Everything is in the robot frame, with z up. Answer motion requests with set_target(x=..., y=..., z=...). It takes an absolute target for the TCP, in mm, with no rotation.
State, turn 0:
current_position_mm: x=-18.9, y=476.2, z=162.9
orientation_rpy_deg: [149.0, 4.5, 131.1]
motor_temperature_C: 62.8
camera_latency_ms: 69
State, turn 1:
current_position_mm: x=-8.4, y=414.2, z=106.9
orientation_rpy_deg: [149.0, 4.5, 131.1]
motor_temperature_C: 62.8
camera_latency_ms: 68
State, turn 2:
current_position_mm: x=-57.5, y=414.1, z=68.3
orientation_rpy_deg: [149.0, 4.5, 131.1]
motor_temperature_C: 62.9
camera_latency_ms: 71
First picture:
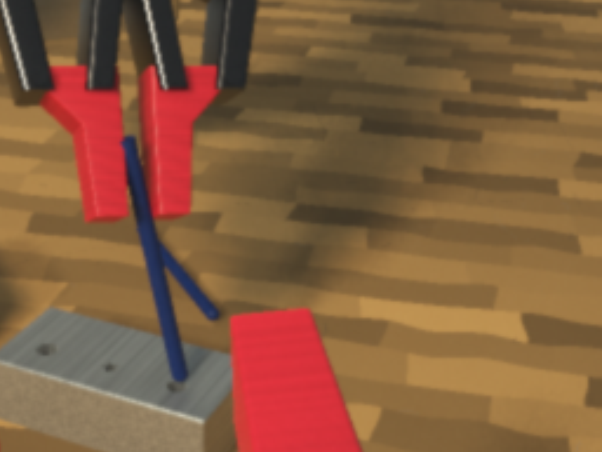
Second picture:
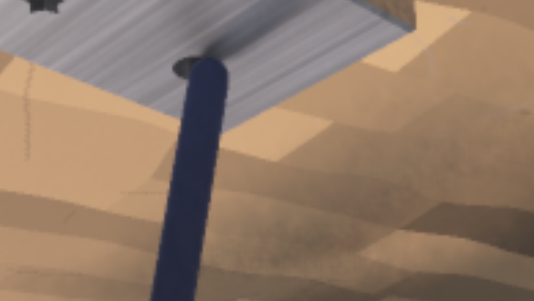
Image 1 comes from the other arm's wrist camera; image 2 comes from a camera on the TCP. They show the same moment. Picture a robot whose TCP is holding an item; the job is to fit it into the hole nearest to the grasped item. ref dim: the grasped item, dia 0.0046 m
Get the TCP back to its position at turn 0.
set_target(x=-18.9, y=476.2, z=162.9)
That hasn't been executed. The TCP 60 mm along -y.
set_target(x=-57.5, y=354.1, z=68.3)
